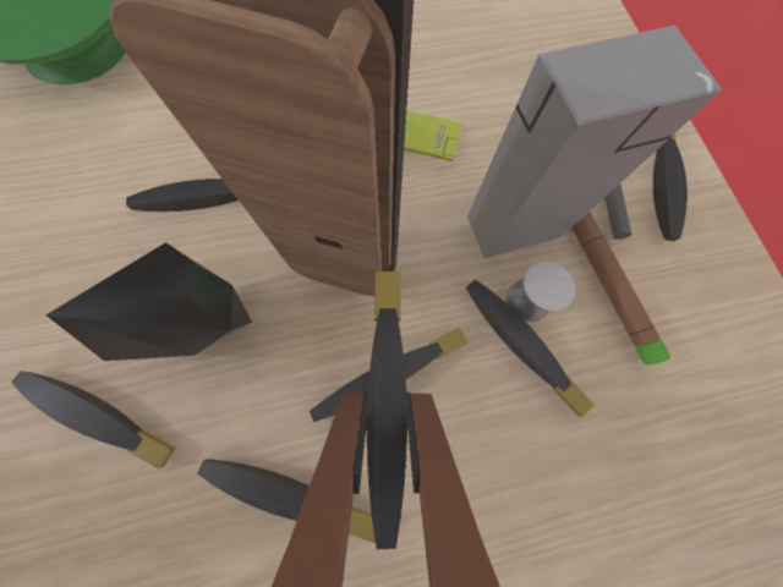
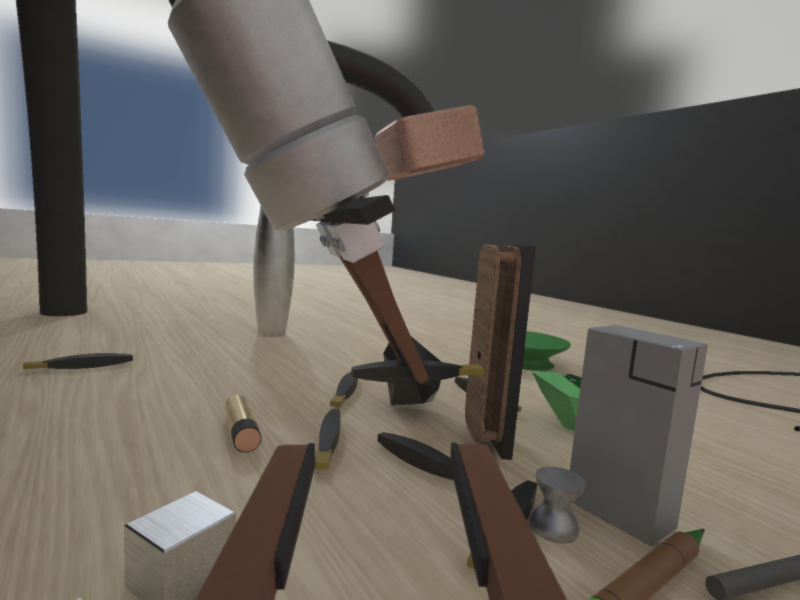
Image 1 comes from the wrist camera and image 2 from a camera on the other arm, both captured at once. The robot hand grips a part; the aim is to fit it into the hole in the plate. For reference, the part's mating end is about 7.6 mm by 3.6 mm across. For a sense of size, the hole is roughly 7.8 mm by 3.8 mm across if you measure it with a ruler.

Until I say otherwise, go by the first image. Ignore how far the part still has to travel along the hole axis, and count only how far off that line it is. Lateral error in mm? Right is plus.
19.6 mm
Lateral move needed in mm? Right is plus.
-19.6 mm
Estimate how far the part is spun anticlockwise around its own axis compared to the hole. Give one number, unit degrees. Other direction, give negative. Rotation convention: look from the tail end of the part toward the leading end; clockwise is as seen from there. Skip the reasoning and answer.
0
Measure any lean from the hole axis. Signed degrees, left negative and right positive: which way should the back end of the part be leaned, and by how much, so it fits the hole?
-16°
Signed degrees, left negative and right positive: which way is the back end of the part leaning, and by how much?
+16°
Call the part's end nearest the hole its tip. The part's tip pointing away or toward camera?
away
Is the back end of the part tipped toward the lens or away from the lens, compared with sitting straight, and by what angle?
Toward the lens, 4°
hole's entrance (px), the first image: (328, 242)
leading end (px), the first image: (388, 273)
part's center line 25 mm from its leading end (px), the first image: (387, 357)
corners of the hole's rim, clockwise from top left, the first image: (315, 236), (340, 243), (342, 249), (317, 242)
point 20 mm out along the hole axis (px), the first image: (304, 304)
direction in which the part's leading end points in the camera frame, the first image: [0.00, -0.95, 0.31]
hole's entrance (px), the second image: (479, 355)
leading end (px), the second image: (480, 369)
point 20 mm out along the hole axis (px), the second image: (444, 353)
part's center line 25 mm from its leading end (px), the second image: (437, 370)
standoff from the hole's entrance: 3.2 mm
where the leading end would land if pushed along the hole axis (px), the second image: (486, 369)
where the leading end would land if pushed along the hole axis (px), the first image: (391, 264)
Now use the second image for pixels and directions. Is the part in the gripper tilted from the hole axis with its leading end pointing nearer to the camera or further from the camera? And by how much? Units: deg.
further, 16°
